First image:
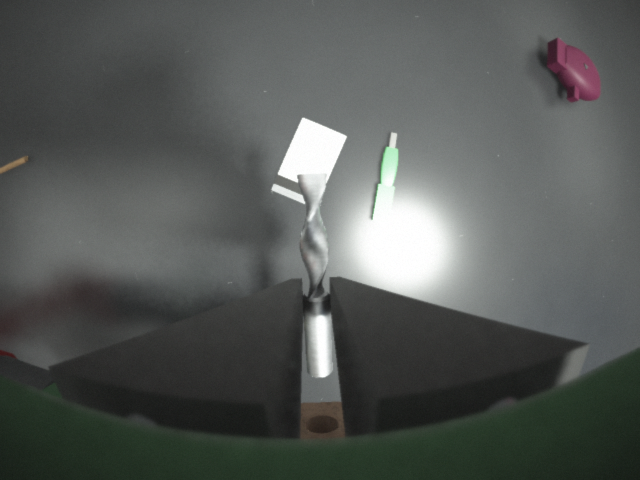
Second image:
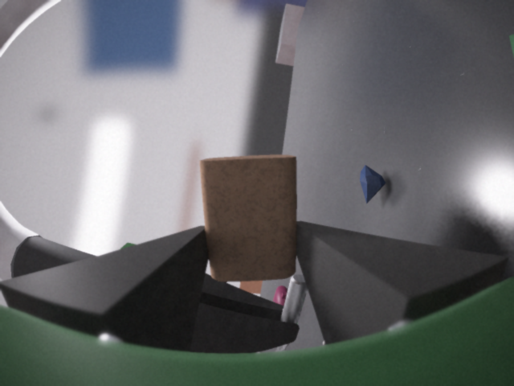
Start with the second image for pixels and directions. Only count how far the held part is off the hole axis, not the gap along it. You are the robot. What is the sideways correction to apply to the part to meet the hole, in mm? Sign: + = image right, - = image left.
-22.4 mm
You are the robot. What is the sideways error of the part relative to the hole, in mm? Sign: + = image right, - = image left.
+22.4 mm
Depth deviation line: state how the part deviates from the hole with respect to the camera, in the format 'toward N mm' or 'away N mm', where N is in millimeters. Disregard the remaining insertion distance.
away 3.1 mm
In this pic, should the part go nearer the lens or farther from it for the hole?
Nearer
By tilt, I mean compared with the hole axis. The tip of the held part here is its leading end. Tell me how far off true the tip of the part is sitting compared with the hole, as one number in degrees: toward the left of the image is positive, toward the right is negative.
-10°
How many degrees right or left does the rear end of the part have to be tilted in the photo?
10° right.
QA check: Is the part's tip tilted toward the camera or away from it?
The tip is tilted 2° away from the camera.
